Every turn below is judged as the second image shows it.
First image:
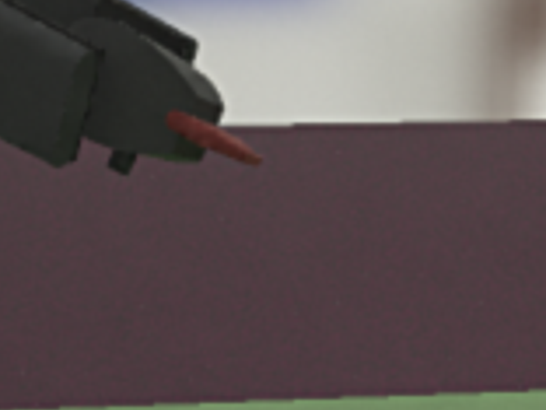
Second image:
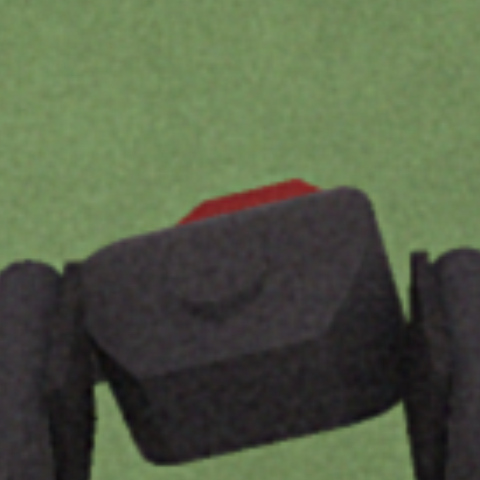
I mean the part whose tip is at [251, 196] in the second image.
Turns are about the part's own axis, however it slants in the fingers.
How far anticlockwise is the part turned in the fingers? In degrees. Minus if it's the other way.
15
